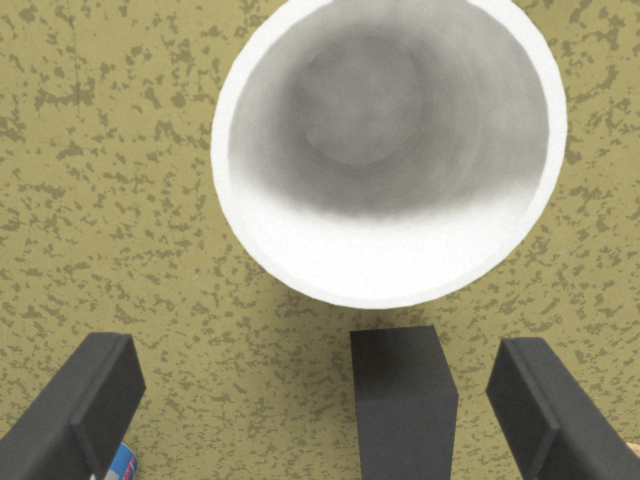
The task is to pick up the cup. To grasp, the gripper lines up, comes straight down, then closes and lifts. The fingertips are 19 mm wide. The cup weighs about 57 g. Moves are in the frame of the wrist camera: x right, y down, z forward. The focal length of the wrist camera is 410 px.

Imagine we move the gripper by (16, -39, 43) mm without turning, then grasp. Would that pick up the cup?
No.

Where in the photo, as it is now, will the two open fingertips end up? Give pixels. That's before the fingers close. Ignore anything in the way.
(239, 214) and (485, 217)
